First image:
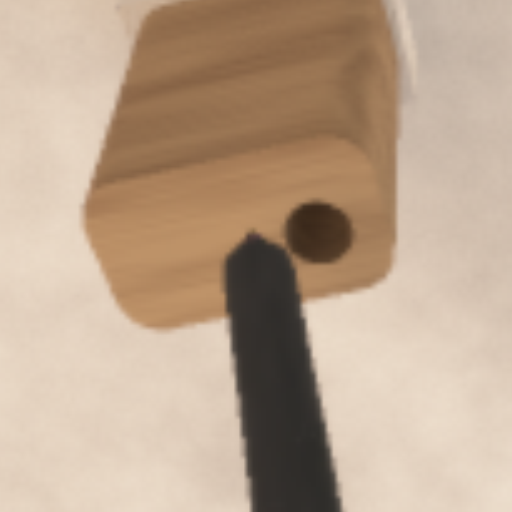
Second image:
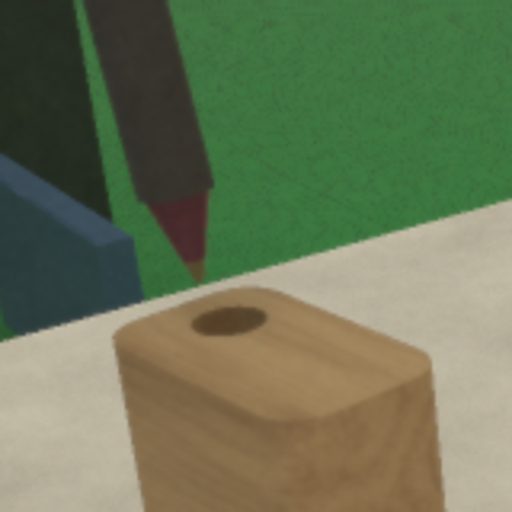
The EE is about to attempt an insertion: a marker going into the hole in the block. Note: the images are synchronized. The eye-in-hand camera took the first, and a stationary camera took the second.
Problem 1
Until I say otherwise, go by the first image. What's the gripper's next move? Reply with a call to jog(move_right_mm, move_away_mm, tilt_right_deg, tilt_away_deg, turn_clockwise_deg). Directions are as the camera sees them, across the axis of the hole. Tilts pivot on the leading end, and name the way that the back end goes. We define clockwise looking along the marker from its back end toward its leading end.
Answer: jog(10.7, 4.8, -8, 5, 0)
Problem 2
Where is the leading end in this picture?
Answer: [252, 232]
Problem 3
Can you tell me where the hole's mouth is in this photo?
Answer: [318, 233]
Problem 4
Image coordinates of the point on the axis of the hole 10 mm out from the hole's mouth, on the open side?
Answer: [315, 265]
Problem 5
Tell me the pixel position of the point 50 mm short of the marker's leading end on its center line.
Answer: [279, 403]
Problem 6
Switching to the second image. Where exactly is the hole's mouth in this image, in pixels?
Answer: [229, 321]
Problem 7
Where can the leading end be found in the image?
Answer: [199, 281]
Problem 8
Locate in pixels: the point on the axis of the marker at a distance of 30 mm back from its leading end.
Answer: [145, 77]
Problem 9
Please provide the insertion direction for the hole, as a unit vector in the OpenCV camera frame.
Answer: [0.02, 0.90, 0.44]
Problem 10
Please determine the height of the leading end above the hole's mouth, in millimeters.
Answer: 11 mm
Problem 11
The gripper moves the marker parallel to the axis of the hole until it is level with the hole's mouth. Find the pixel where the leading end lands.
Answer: [210, 352]
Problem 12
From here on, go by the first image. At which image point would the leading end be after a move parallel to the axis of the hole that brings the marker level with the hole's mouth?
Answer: [257, 197]
